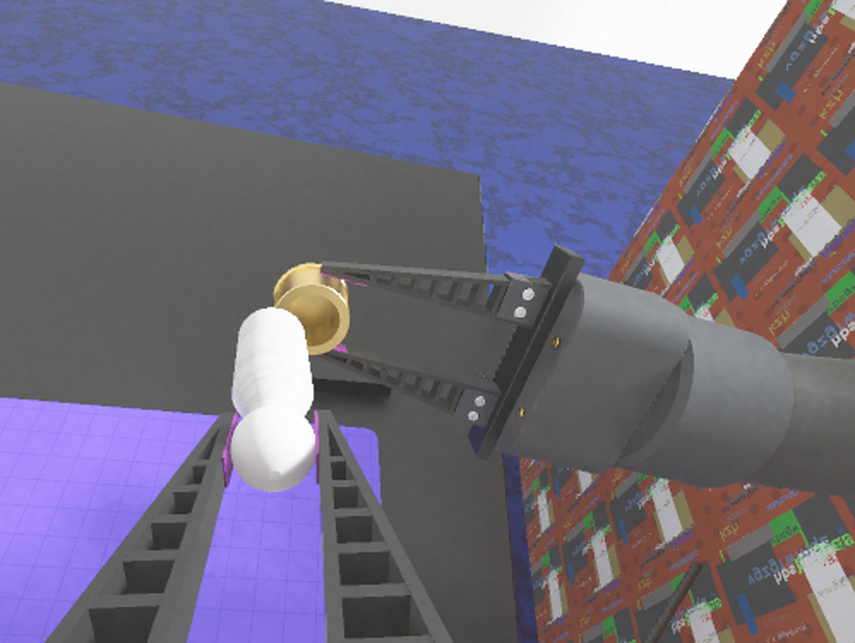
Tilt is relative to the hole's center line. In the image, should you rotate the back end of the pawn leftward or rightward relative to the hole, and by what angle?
Leftward, 3°

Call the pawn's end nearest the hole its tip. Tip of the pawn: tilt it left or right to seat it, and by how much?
Right by 3°

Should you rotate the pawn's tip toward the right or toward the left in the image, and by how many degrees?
Toward the right, 3°

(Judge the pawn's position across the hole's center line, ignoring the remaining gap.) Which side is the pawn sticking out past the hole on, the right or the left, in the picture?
left

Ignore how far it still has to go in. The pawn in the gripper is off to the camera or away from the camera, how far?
To the camera, 10 mm.

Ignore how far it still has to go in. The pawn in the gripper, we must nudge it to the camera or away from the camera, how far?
Away from the camera, 10 mm.

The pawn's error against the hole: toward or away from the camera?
Toward
